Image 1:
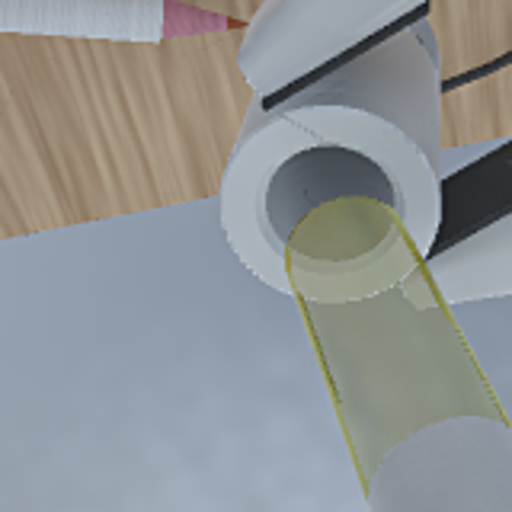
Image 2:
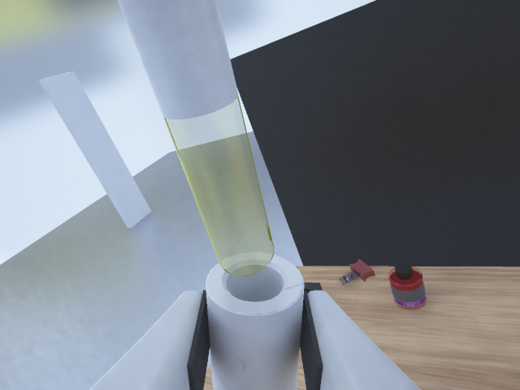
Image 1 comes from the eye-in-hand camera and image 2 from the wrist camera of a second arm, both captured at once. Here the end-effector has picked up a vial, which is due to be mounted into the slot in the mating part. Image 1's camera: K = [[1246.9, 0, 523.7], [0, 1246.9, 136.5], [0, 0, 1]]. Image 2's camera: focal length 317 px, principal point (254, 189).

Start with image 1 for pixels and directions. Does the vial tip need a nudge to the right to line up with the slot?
No
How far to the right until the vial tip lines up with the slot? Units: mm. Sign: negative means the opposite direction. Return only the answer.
-2.2
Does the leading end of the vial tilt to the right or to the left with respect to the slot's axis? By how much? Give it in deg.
Left, 17°
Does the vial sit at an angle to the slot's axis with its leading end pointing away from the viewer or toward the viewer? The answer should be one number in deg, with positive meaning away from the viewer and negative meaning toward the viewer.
-1
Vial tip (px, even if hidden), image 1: (345, 247)
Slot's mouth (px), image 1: (330, 208)
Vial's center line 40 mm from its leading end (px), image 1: (457, 501)
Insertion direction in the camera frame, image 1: [-0.06, -0.39, 0.92]
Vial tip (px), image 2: (247, 256)
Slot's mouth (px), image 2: (254, 278)
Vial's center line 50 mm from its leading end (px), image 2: (176, 26)
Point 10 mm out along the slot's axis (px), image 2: (254, 244)
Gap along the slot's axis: 7.6 mm
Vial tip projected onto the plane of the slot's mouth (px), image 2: (247, 282)
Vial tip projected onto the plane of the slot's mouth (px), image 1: (349, 215)
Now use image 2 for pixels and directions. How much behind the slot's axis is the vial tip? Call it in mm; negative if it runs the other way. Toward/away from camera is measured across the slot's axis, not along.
-1.4
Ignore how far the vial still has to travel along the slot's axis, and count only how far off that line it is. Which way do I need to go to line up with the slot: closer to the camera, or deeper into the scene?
Deeper into the scene.
